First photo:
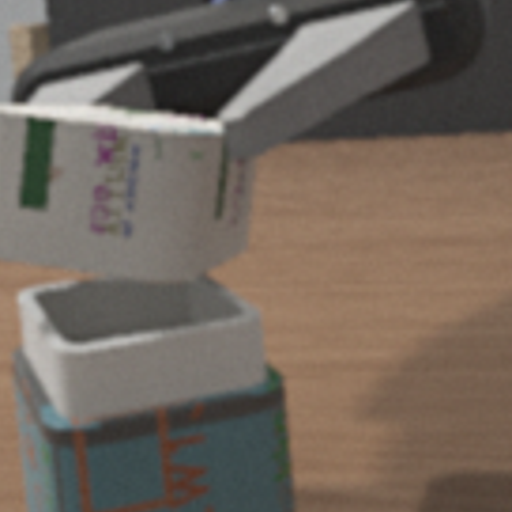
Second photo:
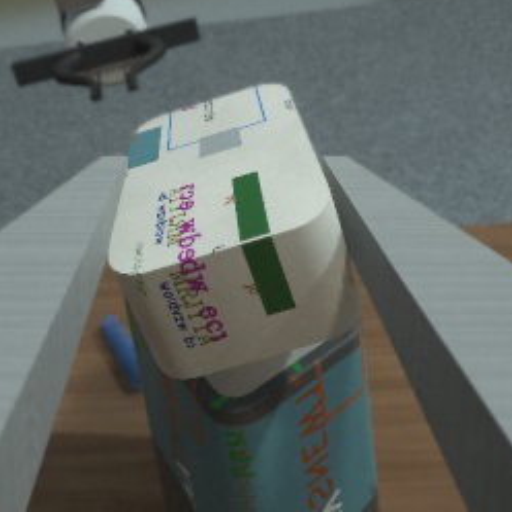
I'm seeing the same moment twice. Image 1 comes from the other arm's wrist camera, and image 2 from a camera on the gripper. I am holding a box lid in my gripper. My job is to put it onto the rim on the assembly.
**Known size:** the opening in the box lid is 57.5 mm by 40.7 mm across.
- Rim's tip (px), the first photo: (132, 302)
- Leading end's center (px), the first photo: (117, 250)
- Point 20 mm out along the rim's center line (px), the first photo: (122, 203)
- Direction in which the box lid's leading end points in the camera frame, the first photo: [-0.11, 0.99, 0.05]
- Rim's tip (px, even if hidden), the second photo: (225, 257)
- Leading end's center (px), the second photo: (246, 249)
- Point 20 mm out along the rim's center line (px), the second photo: (215, 190)
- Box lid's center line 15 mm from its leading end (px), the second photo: (228, 201)
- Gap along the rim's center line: 9 mm
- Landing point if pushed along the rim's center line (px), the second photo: (250, 279)
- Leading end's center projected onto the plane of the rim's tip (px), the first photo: (121, 290)

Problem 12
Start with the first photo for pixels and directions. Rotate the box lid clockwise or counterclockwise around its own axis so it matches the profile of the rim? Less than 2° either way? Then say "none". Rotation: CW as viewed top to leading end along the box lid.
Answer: Counterclockwise

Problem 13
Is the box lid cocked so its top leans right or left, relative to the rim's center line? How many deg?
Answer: 12° right

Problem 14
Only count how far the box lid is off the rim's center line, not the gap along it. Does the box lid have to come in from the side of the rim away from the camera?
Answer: Yes

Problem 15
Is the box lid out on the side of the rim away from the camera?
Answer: Yes

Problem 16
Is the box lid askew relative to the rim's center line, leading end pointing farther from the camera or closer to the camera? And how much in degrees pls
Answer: 2° closer

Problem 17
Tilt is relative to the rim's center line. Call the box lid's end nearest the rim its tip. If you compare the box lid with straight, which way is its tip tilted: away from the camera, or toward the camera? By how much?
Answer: Toward the camera, 2 degrees

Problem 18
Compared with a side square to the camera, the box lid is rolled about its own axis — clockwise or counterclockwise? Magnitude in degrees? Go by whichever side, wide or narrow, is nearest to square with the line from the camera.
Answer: 18° clockwise

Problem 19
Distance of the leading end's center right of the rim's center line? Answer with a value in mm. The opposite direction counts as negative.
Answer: -2

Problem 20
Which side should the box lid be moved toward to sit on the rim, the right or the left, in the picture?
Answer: right
